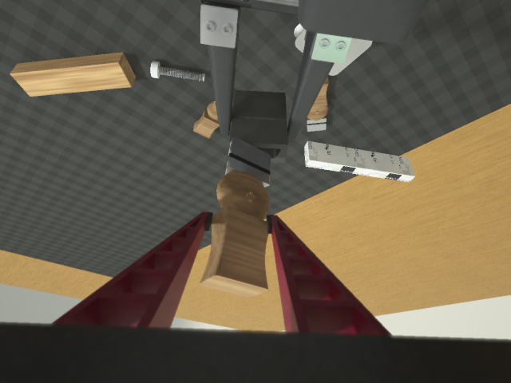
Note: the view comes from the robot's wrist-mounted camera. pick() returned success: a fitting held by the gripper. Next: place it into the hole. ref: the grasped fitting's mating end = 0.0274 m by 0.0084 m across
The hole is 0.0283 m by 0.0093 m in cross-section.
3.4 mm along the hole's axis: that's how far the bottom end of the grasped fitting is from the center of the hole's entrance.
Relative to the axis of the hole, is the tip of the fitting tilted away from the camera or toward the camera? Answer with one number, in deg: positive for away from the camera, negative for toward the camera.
1
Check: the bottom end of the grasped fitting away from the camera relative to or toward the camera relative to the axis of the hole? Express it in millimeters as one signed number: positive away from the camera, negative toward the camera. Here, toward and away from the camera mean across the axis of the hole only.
-7
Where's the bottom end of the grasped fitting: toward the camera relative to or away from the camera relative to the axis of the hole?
toward
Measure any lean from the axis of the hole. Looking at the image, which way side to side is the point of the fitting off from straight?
Right
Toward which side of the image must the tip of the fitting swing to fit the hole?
Left
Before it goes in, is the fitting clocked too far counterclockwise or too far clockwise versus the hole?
clockwise
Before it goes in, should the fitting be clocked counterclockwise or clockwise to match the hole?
counterclockwise
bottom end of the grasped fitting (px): (249, 149)
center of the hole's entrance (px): (257, 152)
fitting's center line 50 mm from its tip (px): (241, 221)
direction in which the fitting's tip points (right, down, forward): [0.07, -0.82, 0.57]
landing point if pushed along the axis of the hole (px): (249, 145)
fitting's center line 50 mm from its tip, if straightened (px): (245, 222)
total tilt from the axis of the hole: 3°
